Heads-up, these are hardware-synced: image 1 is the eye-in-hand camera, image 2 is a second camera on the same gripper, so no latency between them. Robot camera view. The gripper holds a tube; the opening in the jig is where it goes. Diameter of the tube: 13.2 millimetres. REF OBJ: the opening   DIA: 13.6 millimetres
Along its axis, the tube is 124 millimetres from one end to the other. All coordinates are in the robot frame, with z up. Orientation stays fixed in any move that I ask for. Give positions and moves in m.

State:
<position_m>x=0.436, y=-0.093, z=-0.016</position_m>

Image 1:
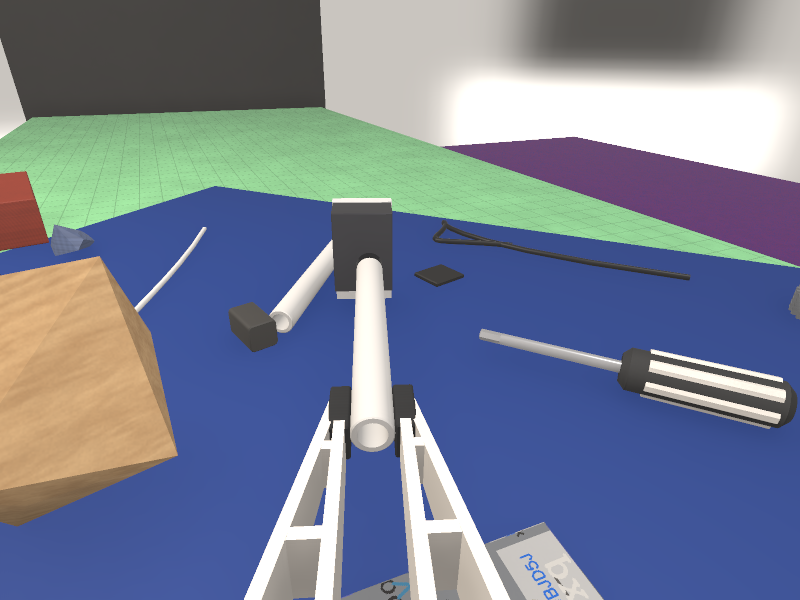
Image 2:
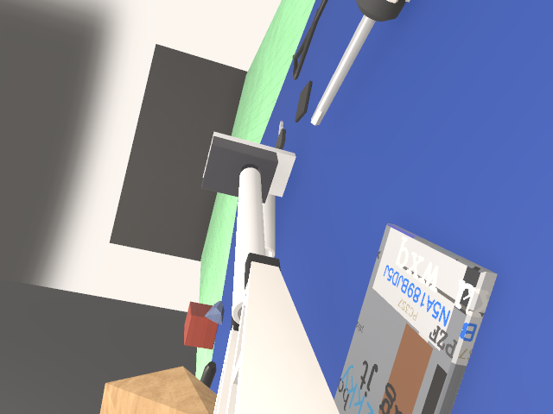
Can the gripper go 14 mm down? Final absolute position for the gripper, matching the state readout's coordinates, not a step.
x=0.436, y=-0.093, z=-0.030
